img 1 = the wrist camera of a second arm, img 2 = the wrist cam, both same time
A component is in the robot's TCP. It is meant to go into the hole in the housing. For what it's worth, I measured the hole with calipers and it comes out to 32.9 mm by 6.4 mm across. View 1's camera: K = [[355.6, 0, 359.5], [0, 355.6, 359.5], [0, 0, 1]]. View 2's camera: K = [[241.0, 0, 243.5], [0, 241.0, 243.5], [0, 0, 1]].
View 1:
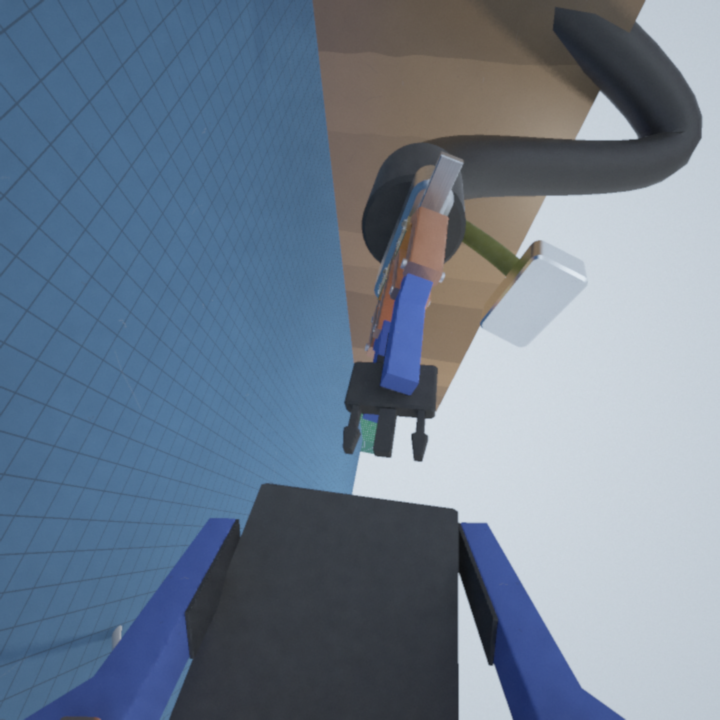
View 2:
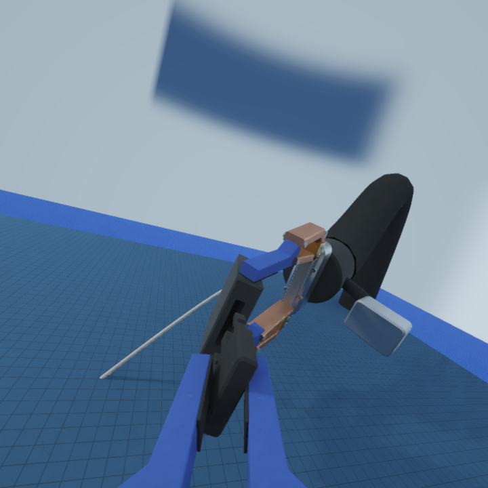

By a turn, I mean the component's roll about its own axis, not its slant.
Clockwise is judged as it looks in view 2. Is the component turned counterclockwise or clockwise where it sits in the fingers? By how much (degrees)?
Clockwise, 24°
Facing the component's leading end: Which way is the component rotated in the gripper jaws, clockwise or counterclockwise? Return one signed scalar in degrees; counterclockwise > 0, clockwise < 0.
24
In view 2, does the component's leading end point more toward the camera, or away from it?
Away
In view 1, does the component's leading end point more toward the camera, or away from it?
Toward
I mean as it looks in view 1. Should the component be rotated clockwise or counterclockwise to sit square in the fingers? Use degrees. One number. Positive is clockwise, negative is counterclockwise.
24
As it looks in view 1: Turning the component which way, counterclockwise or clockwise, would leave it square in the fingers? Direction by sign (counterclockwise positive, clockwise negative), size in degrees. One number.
-24
